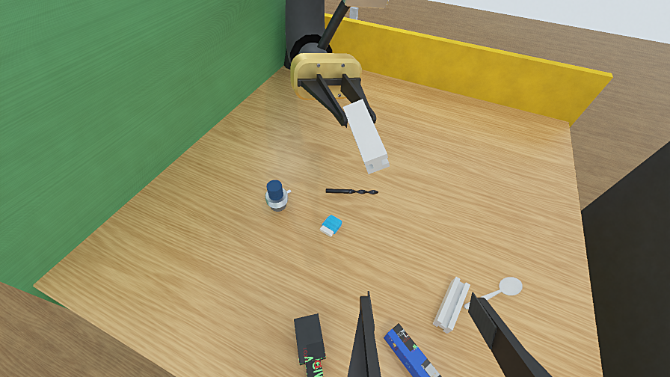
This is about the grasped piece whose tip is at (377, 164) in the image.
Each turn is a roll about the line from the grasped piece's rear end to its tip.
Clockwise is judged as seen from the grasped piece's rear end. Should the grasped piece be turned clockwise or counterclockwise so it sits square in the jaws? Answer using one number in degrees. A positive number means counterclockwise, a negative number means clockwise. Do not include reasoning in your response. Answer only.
26
